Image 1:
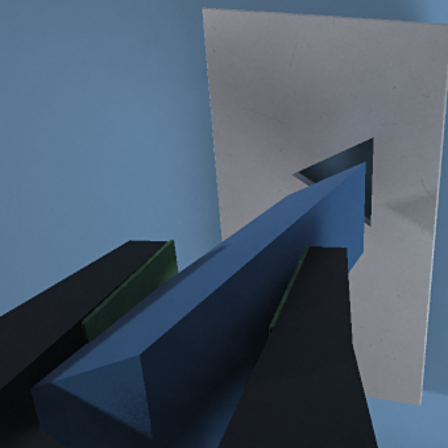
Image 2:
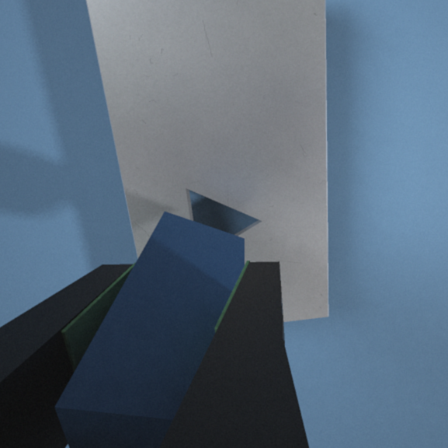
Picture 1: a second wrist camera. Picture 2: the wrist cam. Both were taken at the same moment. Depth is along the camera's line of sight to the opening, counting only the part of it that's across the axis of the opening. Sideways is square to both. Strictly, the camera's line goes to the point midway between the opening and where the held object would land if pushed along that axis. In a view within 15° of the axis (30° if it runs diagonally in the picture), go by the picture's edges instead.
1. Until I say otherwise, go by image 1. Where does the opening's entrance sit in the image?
(344, 180)

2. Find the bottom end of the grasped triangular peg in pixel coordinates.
(338, 203)

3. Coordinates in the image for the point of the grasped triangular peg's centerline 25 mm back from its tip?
(277, 261)

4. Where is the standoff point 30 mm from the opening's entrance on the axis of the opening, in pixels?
(298, 238)

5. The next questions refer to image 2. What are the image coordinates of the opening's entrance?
(215, 224)

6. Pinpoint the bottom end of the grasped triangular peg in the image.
(196, 244)

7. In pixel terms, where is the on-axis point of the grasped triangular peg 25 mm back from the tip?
(181, 300)

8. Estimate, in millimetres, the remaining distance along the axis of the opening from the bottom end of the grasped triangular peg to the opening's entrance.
13.5 mm

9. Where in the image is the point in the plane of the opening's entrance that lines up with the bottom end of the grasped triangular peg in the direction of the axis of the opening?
(207, 224)

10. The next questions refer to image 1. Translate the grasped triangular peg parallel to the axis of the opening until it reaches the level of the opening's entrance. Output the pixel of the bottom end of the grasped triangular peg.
(354, 181)

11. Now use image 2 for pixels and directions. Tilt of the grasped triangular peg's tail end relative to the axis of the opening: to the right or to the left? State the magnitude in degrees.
6° right

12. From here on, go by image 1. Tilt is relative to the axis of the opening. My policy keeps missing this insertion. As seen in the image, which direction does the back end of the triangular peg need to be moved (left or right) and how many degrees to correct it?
Right, 7 degrees

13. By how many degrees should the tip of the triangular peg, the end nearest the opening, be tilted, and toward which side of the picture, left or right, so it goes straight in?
7° to the left
